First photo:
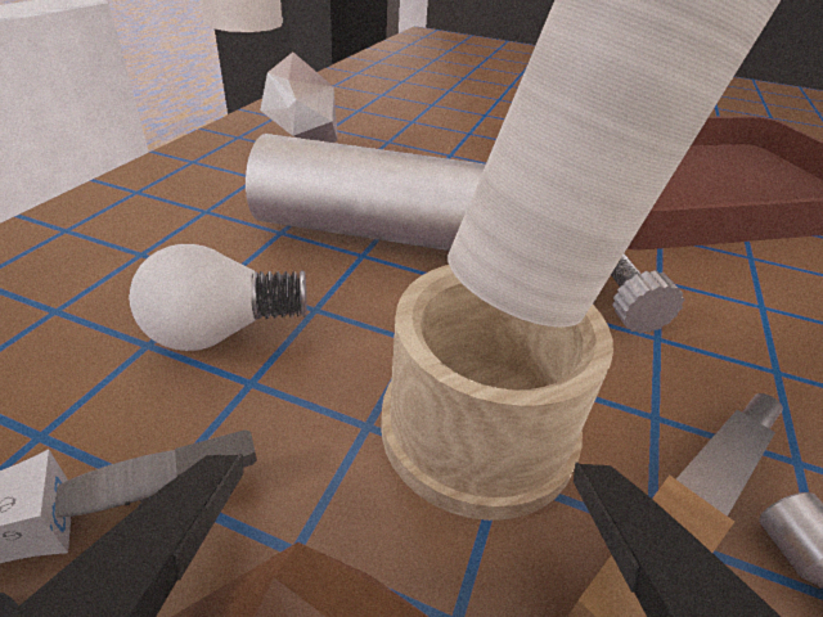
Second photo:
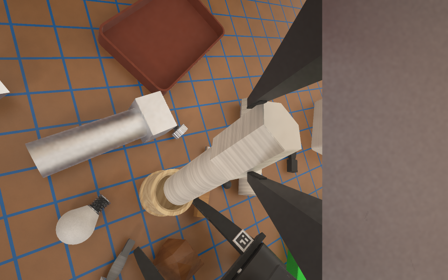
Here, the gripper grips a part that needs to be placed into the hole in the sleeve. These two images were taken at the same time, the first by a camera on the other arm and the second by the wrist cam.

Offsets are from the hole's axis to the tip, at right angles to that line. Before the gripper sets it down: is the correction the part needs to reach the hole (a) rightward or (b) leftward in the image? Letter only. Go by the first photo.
b
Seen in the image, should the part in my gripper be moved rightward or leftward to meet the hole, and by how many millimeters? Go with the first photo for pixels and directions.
Leftward, 1 mm
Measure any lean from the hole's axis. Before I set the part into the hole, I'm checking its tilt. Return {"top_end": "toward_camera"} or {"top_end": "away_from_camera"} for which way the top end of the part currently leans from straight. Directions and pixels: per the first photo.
{"top_end": "away_from_camera"}
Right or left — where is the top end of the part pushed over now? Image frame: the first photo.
It is pushed over to the right.
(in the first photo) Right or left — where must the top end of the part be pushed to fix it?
It must be pushed to the left.
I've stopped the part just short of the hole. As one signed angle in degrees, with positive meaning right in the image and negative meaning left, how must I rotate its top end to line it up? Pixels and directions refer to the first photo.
-12°
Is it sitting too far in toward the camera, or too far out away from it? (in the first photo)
Too far out away from it
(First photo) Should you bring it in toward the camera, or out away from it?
In toward the camera
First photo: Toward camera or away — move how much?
1 mm toward the camera.
